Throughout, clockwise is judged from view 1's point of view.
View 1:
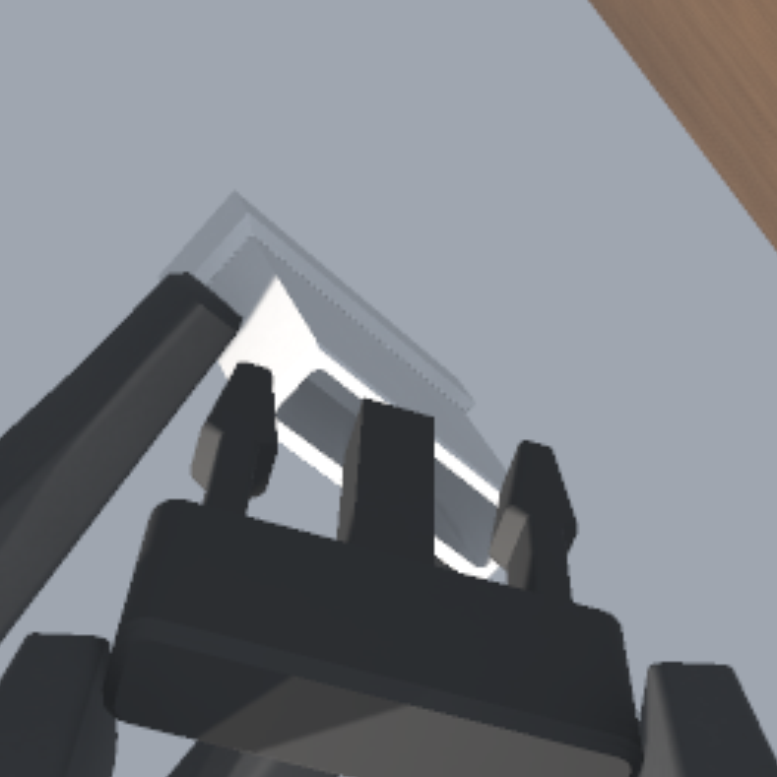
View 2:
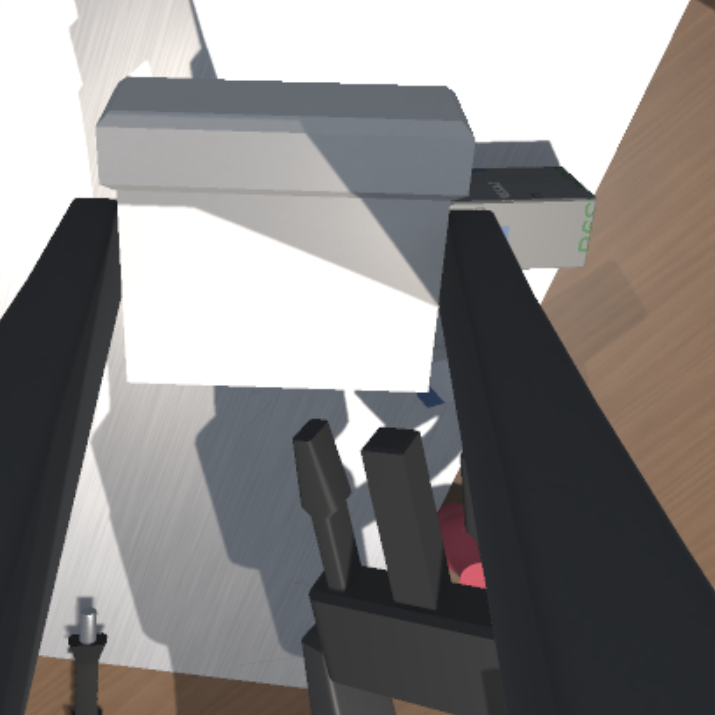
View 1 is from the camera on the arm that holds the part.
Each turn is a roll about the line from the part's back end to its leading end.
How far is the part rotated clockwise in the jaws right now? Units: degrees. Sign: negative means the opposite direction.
15

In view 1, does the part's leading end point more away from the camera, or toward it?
away

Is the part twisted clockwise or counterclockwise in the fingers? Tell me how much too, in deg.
15° clockwise
